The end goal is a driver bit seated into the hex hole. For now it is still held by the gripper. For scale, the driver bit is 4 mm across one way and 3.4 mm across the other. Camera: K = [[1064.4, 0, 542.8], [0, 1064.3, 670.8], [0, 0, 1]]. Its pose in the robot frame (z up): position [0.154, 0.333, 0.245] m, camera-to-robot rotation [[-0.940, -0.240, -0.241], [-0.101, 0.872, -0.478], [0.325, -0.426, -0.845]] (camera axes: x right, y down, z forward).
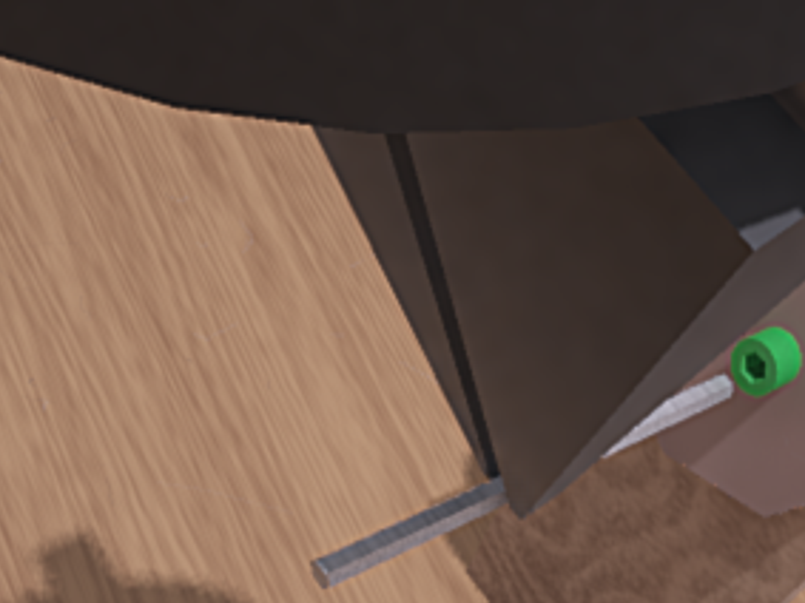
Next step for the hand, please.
Swing the driver bit's rear end 2° away from the camera, pivoting on its tip. Shift the driver bit 0.6 mm up in the image and 3.3 mm towards the camera. Then slide it straight in.

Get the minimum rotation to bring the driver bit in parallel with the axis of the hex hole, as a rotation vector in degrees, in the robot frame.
[-2, 2, 0]

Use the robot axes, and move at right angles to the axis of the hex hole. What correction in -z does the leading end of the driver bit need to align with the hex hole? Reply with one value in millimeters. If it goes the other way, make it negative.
-3.3

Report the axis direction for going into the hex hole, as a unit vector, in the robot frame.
[-0.70, -0.71, 0.00]

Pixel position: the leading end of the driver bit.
(724, 386)

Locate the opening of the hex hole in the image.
(753, 367)

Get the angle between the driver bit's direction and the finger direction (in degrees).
64

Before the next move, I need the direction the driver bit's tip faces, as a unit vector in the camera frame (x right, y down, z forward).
[0.72, -0.44, 0.54]

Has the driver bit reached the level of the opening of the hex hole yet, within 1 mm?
no

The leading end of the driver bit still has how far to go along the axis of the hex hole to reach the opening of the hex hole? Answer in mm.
3.9 mm

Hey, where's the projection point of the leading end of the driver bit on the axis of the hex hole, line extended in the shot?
(737, 375)

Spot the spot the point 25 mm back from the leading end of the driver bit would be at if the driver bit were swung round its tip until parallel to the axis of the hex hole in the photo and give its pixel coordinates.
(610, 441)

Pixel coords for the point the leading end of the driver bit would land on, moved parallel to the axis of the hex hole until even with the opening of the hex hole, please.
(740, 378)
